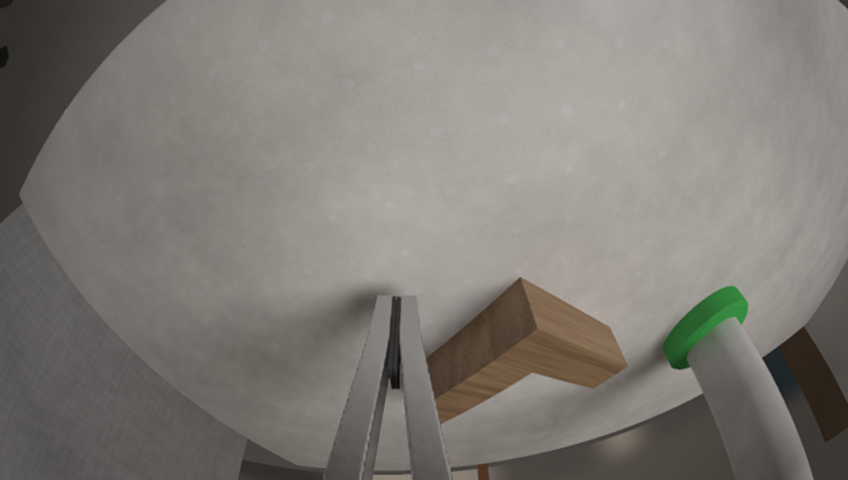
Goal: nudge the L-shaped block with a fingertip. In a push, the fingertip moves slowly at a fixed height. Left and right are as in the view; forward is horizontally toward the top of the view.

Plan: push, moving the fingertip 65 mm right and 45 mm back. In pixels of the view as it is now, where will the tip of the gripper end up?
(516, 355)

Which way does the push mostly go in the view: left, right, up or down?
right

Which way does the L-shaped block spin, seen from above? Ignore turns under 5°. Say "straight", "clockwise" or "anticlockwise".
straight

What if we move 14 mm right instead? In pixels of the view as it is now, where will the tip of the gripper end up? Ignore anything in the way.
(428, 308)
